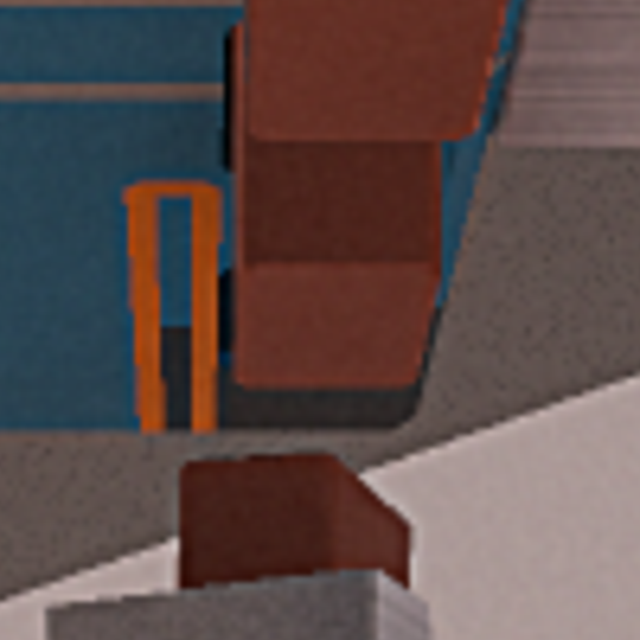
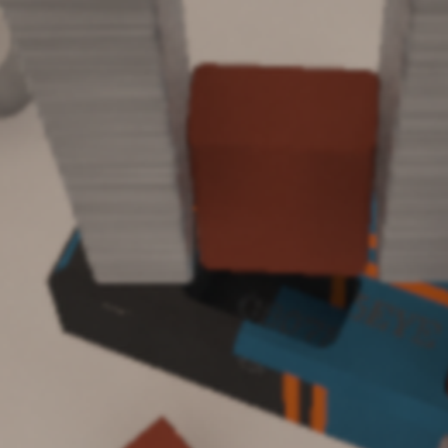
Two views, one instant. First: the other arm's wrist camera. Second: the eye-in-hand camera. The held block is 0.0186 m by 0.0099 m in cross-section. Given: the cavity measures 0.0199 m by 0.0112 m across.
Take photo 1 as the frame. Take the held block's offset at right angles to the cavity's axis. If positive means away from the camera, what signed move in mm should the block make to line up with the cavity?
+2 mm
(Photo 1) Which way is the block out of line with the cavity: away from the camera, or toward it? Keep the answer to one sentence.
It is out of line toward the camera.
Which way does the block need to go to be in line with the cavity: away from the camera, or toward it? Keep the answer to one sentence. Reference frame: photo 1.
It needs to go away from the camera.
